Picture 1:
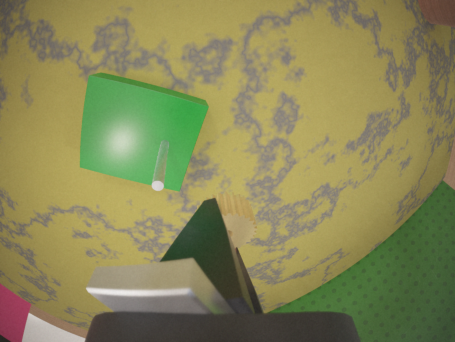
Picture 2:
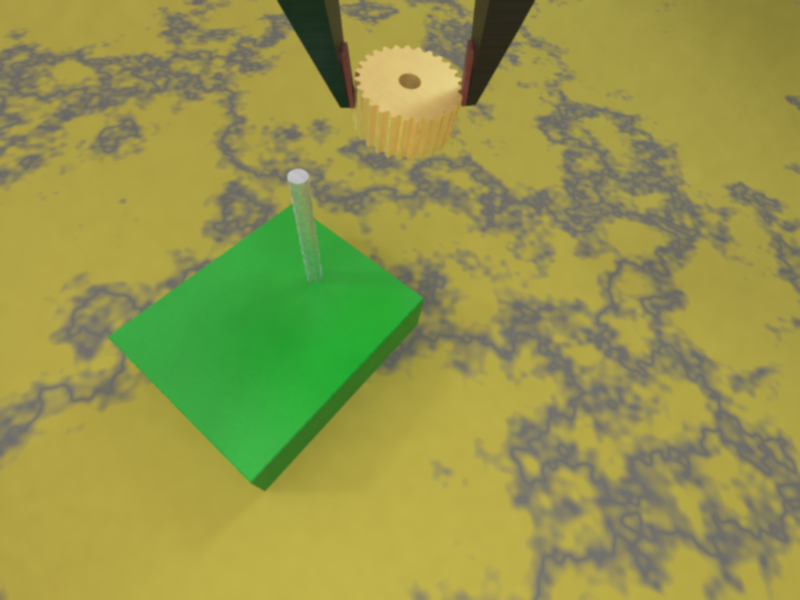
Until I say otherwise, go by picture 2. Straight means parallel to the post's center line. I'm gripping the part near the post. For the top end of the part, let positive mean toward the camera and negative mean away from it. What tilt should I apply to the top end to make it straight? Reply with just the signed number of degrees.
-6
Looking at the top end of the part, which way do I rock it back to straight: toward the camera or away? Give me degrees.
Away from the camera, 6°
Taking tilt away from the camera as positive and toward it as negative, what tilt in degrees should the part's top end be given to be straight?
+6°
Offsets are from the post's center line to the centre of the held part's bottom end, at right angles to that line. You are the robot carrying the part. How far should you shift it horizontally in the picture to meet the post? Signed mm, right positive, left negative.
-29 mm
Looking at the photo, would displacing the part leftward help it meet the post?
Yes
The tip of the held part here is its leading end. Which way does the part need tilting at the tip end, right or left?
Right
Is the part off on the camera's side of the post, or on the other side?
the other side
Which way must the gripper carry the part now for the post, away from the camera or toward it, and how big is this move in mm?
Toward the camera, 21 mm.
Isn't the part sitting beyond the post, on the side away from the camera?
Yes
